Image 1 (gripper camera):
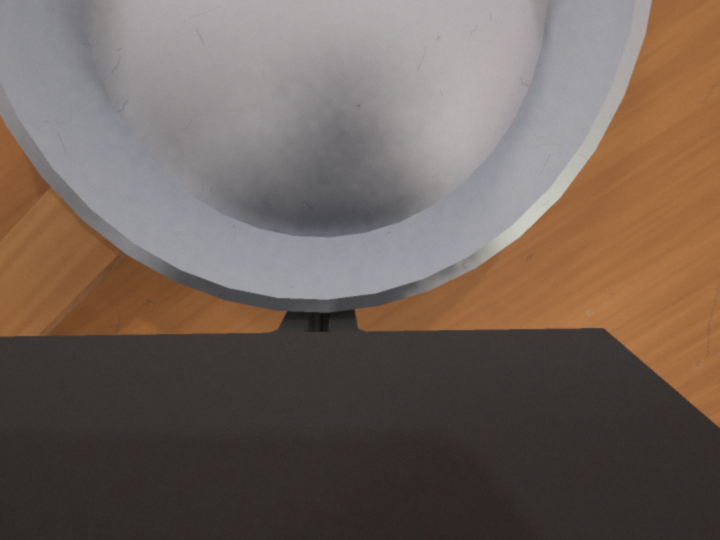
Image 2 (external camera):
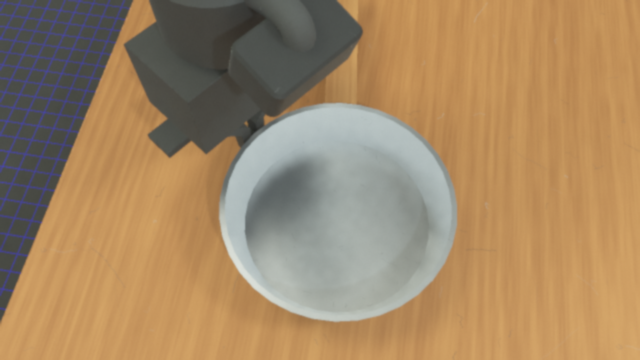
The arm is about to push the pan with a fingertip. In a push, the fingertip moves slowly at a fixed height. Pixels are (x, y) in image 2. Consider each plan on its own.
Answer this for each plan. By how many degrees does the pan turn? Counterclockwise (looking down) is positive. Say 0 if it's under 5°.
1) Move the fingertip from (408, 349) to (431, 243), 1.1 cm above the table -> 23
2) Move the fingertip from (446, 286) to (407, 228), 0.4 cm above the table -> 7
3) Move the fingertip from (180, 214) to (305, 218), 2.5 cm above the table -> 12
